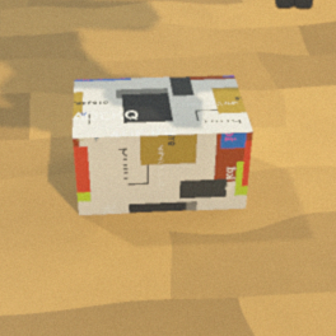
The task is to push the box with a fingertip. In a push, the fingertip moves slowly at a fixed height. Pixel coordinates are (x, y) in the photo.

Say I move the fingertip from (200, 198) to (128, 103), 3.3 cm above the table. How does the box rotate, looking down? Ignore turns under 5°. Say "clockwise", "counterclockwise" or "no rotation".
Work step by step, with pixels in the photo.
In the photo, it goes mostly up.
The center of mass is at (158, 143). Projected to the push's height, it's at (158, 113).
The push's line passes left of the center of mass.
Pushing up, left of the center of mass, turns it clockwise.
Answer: clockwise
